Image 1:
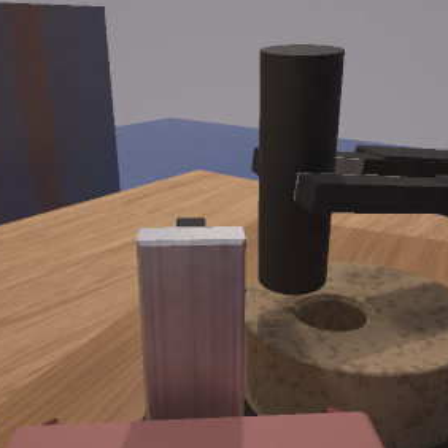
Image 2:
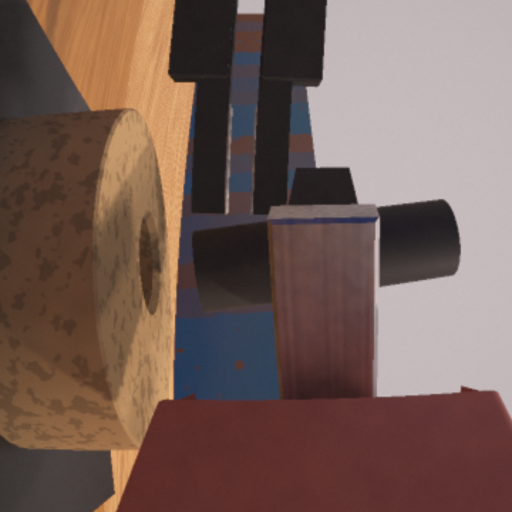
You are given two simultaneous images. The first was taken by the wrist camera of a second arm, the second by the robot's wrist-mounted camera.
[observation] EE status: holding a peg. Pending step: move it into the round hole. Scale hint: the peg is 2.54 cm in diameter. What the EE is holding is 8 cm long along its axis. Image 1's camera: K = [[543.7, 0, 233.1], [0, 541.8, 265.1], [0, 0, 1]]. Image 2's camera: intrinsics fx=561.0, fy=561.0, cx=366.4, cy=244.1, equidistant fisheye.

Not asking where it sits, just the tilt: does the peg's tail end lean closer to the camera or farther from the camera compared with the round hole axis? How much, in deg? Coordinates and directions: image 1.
5 deg closer
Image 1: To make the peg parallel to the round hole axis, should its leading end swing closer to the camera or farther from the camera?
Closer
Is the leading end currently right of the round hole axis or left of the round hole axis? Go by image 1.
Left
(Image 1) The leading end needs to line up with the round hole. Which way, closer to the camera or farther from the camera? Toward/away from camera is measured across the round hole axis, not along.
Closer
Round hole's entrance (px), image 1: (332, 311)
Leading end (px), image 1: (291, 277)
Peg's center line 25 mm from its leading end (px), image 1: (294, 215)
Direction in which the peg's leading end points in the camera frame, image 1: [0.01, 0.88, 0.48]
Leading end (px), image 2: (199, 271)
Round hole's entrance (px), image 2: (150, 262)
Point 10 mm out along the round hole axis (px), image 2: (184, 260)
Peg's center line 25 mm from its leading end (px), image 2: (279, 260)
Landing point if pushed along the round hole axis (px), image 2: (160, 273)
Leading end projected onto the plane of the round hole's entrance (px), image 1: (290, 306)
